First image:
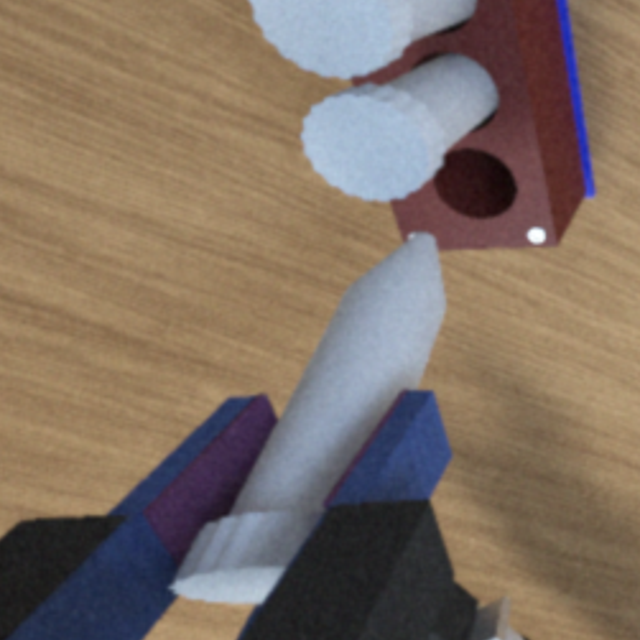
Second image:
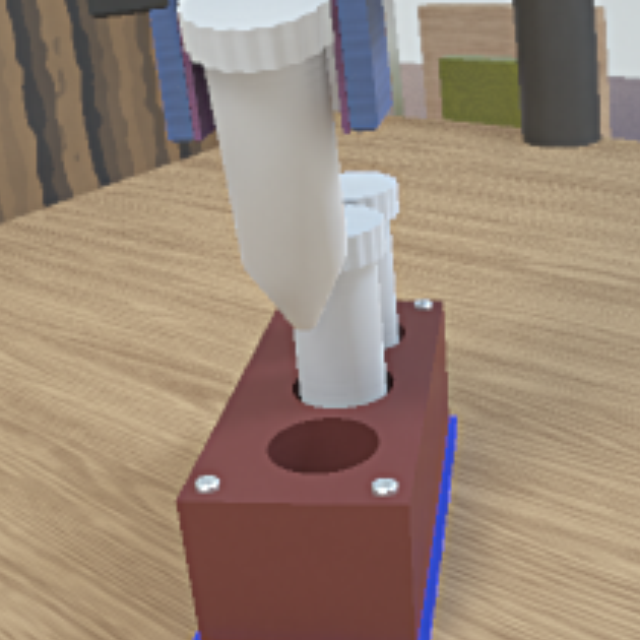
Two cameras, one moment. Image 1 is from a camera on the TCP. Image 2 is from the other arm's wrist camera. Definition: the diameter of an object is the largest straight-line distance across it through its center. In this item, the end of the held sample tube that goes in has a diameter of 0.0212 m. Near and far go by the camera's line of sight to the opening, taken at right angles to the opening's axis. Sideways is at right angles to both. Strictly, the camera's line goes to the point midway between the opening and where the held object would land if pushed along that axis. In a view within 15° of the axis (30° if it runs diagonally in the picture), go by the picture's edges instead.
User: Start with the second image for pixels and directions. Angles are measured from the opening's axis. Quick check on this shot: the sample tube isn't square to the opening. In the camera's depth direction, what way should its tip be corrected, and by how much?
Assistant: Toward the camera, 20°
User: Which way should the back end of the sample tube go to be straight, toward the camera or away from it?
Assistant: Away from the camera, by 20°.
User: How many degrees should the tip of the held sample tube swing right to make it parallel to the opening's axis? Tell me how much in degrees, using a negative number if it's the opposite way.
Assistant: -1
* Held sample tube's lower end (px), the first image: (424, 239)
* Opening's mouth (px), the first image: (475, 184)
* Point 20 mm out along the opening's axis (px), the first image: (445, 216)
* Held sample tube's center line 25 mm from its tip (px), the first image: (387, 323)
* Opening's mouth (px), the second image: (323, 444)
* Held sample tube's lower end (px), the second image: (304, 322)
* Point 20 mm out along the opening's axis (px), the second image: (314, 363)
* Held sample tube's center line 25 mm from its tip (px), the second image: (291, 227)
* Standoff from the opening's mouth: 30 mm
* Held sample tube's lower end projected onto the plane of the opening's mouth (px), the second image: (317, 447)
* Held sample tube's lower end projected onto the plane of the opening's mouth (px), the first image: (473, 188)
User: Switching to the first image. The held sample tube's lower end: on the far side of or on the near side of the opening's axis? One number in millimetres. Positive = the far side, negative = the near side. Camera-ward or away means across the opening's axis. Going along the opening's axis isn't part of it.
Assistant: 2
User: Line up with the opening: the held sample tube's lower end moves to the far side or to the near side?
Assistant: Near side
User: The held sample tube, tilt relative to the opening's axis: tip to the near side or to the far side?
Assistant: Near side
